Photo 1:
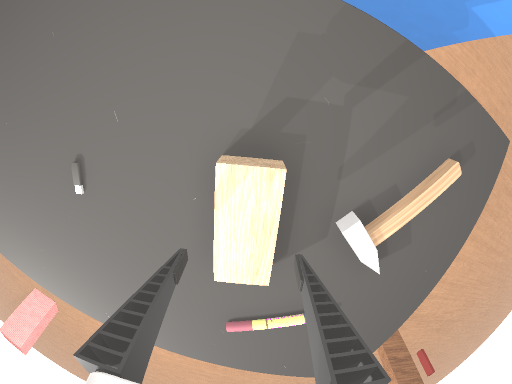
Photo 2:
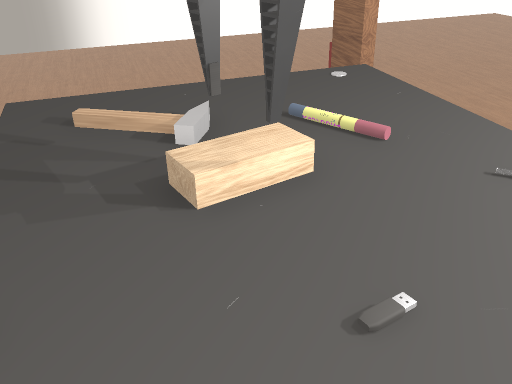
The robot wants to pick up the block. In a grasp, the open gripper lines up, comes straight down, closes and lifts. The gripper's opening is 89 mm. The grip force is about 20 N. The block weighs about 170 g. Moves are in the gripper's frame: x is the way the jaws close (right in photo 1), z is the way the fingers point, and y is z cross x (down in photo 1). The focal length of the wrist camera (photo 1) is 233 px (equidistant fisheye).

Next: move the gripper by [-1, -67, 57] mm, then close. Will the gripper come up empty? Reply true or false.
false
